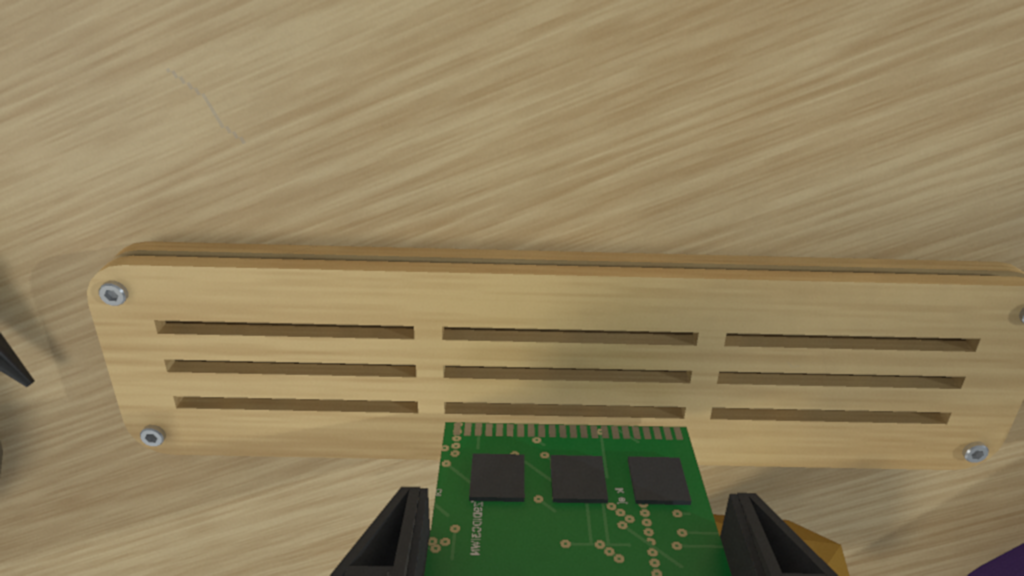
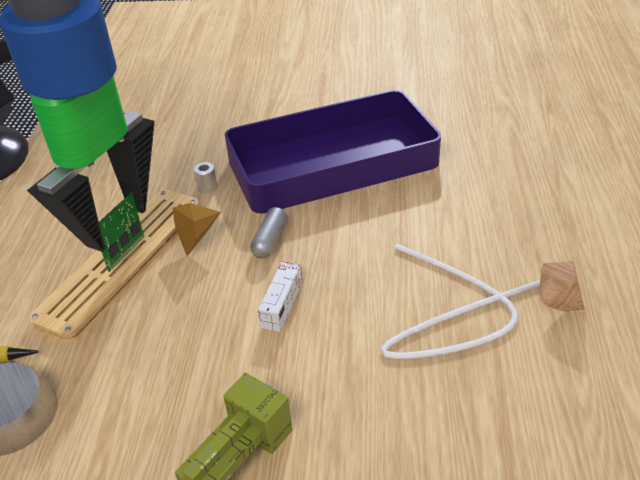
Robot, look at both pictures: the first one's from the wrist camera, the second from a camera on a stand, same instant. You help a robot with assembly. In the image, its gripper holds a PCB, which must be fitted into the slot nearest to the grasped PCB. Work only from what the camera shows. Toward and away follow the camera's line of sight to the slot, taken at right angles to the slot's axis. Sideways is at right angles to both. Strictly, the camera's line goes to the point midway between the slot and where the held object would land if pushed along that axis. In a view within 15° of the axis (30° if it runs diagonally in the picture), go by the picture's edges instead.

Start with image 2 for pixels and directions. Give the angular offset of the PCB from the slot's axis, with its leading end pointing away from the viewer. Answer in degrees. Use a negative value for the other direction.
0
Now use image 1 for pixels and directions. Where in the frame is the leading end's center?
[565, 426]
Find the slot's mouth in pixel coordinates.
[565, 410]
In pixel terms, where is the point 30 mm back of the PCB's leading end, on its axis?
[576, 551]
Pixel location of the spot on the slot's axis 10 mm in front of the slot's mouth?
[567, 444]
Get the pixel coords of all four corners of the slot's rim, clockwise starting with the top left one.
[444, 401], [686, 406], [684, 418], [444, 413]
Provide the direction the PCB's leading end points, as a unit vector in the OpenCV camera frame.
[0.00, -0.49, 0.87]
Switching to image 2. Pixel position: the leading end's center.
[126, 254]
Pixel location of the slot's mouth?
[127, 258]
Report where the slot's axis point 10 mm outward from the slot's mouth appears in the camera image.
[125, 249]
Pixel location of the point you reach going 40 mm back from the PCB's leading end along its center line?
[115, 216]
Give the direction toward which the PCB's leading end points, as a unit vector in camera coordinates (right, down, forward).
[0.06, 0.74, 0.67]
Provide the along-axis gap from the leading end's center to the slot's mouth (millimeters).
4.7 mm
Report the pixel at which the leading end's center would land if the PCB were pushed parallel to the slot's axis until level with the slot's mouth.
[128, 258]
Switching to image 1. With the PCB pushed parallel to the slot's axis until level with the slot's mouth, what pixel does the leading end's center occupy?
[564, 411]
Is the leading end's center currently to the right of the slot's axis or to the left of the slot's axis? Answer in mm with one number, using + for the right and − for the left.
-0.1
